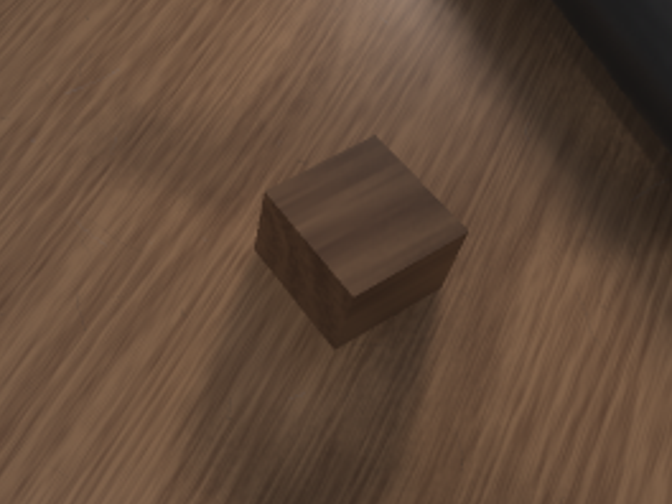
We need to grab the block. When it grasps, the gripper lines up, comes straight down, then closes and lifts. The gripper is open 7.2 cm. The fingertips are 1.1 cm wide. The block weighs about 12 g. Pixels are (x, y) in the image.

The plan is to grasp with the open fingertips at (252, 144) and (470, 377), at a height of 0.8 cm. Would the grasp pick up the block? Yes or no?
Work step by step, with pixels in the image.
Way in: clear.
The fingers overlap it by 1.5 cm from their tips.
Width at the pads: 2.9 cm
Once gripped, the pads press on it head-on.
Weight: about 12 g
Center of mass: (355, 241), 0.0 cm horizontally from the middle of where it's gripped
The pads can hold that.
Answer: Yes
